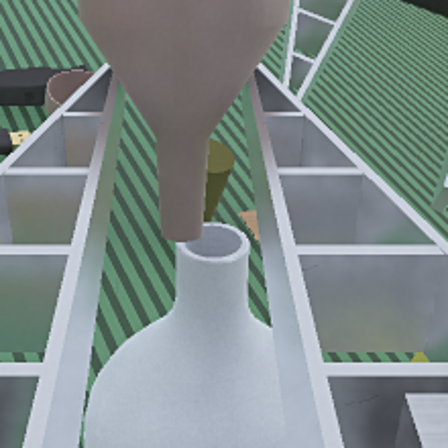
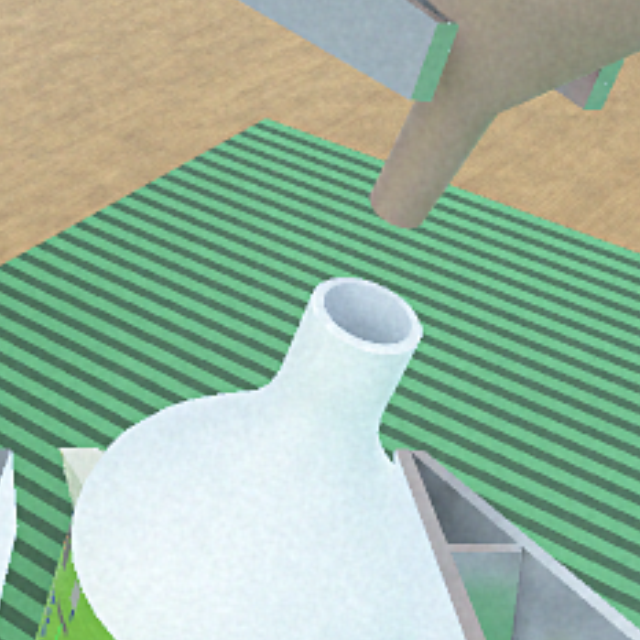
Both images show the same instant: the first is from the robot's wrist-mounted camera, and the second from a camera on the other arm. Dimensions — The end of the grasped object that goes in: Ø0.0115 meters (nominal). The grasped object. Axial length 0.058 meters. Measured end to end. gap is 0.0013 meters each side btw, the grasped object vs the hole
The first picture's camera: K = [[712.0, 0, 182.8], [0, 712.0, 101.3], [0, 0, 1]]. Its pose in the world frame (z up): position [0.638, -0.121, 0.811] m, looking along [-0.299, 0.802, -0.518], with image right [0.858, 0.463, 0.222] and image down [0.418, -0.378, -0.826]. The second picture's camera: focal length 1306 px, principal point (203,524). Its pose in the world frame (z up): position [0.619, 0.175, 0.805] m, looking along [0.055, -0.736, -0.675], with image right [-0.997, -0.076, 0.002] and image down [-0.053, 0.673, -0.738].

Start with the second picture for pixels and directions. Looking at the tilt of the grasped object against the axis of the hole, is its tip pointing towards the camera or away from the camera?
Away
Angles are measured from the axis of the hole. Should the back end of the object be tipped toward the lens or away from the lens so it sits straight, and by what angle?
Away from the lens, 6°
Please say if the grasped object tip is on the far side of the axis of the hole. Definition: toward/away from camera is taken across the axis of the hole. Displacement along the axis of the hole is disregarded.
Yes
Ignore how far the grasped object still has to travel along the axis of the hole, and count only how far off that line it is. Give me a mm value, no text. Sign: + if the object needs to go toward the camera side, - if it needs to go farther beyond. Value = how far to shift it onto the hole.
14.3
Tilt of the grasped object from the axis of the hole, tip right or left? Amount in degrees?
5° left
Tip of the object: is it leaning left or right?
Left.
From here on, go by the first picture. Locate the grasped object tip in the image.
(181,233)
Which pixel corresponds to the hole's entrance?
(212,241)
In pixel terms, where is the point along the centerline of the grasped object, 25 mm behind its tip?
(182,123)
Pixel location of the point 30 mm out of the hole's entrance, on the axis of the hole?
(215,126)
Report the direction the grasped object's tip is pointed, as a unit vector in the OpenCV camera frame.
[-0.01, 0.97, 0.24]
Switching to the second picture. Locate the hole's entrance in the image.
(367,313)
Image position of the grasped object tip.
(397,207)
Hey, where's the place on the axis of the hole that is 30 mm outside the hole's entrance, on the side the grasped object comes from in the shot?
(448,140)
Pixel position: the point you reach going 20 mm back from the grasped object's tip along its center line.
(457,101)
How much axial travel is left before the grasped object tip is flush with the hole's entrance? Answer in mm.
10.1 mm
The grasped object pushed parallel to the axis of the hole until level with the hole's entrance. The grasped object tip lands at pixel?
(373,259)
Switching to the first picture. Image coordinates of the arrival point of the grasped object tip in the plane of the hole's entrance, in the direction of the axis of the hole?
(181,271)
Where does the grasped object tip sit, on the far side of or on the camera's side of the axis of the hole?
Camera's side
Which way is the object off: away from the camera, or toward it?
toward
